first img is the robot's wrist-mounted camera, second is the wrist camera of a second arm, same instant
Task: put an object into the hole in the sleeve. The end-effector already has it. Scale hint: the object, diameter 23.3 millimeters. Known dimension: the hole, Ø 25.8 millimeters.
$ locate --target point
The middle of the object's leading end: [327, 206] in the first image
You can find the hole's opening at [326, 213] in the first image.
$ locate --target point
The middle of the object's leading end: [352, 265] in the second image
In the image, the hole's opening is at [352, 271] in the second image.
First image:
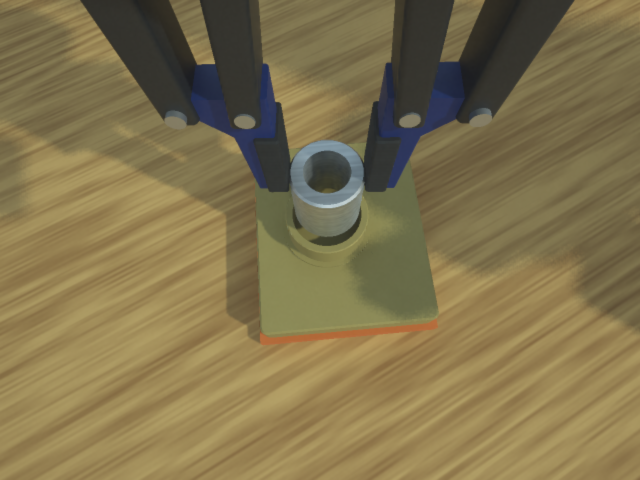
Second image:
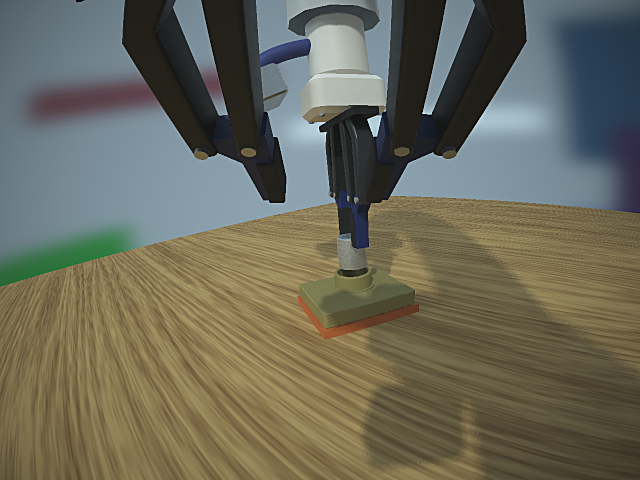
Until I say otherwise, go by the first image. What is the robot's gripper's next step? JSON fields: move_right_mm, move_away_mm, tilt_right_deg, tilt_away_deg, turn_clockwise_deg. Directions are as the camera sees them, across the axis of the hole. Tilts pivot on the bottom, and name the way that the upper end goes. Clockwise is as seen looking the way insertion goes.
{"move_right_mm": -0.1, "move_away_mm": -0.4, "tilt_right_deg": 0, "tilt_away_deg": 0, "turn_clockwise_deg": 0}
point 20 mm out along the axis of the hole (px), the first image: [326, 188]
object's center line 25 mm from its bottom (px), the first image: [327, 171]
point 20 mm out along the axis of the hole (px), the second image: [351, 248]
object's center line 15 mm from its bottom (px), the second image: [351, 248]
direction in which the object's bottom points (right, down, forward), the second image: [0.09, 0.97, 0.23]
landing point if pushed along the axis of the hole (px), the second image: [353, 271]
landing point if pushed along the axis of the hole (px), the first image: [327, 212]
